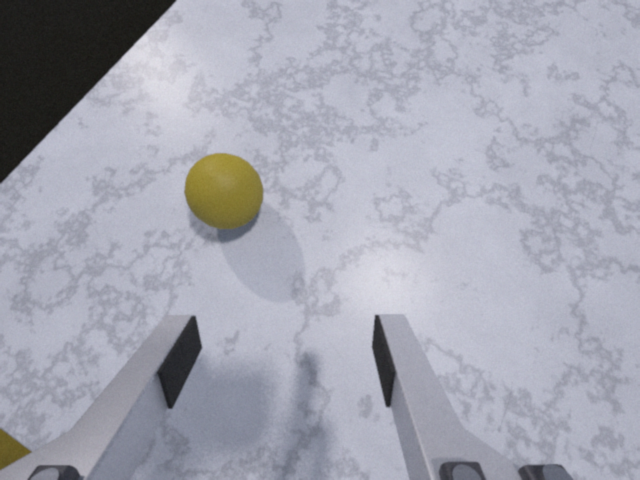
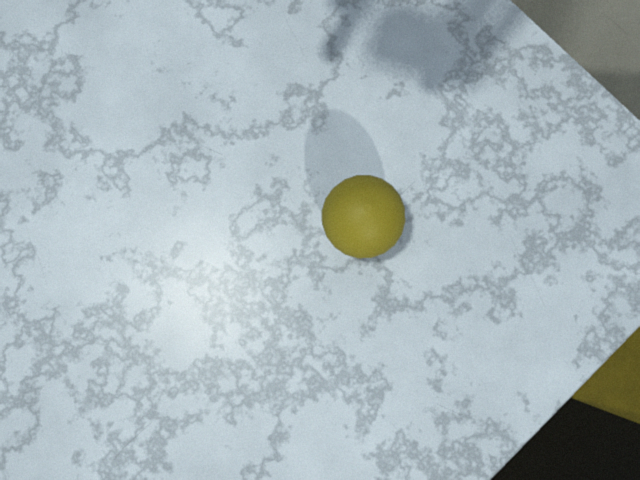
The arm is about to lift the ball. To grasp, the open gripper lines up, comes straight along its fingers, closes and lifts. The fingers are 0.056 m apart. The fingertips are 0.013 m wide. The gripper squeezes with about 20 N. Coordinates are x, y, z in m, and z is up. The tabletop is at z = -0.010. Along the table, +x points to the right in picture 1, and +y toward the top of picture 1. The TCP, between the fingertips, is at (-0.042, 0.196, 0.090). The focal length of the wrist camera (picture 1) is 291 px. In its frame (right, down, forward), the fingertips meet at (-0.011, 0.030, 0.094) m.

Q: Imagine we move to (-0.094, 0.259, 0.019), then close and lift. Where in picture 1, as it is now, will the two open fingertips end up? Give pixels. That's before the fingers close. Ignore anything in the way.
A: (172, 223) and (263, 223)

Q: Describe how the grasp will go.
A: It slips out as the fingers close.

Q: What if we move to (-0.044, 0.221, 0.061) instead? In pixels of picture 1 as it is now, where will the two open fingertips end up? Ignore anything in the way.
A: (227, 271) and (352, 271)

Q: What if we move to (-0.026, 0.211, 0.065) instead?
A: (264, 293) and (397, 292)
